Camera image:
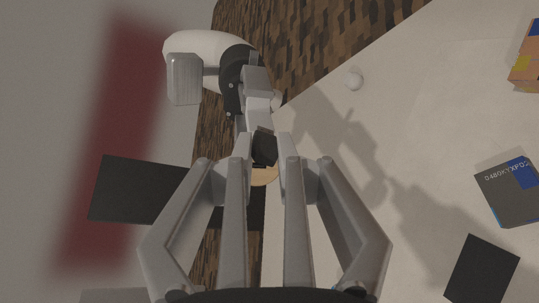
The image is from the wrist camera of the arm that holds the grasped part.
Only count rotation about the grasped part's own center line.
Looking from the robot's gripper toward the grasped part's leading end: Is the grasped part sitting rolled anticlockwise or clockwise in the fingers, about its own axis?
clockwise
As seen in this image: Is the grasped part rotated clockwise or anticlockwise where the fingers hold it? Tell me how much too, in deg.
clockwise, 20°
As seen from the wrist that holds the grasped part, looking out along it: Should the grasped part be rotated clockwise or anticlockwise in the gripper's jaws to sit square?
anticlockwise
